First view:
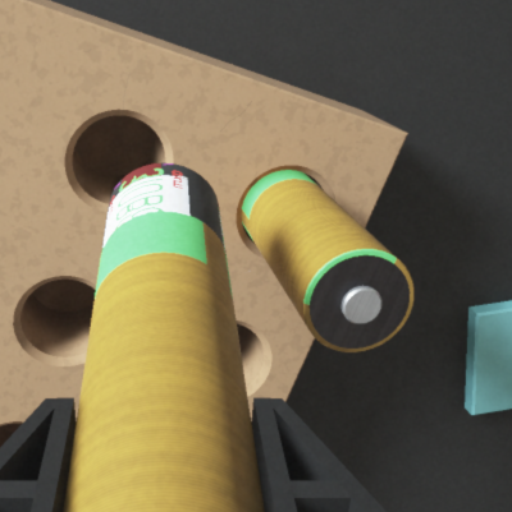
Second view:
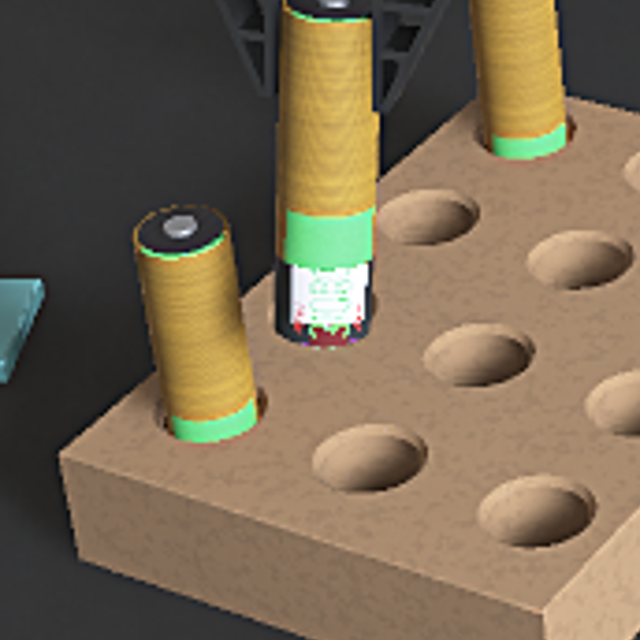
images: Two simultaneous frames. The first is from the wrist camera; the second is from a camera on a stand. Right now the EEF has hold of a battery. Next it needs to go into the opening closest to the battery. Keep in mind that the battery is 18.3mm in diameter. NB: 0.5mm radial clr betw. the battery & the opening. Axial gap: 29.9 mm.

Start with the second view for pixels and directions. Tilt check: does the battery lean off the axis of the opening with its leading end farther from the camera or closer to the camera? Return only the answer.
closer
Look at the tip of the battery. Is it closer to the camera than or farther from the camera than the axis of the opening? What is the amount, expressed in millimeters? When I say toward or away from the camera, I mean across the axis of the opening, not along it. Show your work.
The second view: leading end at [321, 327], opening at [369, 458]
The first view: leading end at [163, 211], opening at [119, 163]
Let g be the gap along the axis, d the offset away from the second view's camera, and s the offset to the right in the second view
s ≈ -5.4 mm
In the second view it looks 25.6 mm out along the axis: 0.81 g + 0.59 d = 25.6
In the first view it looks 9.2 mm out along the axis: 0.27 g + 0.94 d + 0.2 s = 9.2
Solving: g = 29.9 mm, d = 2.3 mm
=> 2.3 mm farther
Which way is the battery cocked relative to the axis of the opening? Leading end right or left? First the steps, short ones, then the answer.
Leading end at [321, 327]
50 mm back along its center line: [329, 79]
If it were straight, that would be at [287, 97]
The difference has a component of 44.4 px right
At about 5.57 px/mm, that's 44.4 / 5.57 = 8.0 mm
Its back end leans asin(8.0 / 50) = 9° that way, so its leading end points left
=> left
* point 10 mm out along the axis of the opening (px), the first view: [122, 176]
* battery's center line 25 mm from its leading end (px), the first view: [163, 303]
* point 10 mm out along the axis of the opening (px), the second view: [363, 416]
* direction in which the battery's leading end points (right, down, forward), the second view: [-0.07, 0.90, 0.44]
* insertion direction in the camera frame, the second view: [0.07, 0.82, 0.56]
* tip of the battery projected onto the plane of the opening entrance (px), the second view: [341, 455]
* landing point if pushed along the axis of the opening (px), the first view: [148, 163]
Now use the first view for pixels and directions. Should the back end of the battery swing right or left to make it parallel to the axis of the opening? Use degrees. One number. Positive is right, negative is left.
8
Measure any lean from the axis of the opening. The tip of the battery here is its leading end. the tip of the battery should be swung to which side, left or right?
left
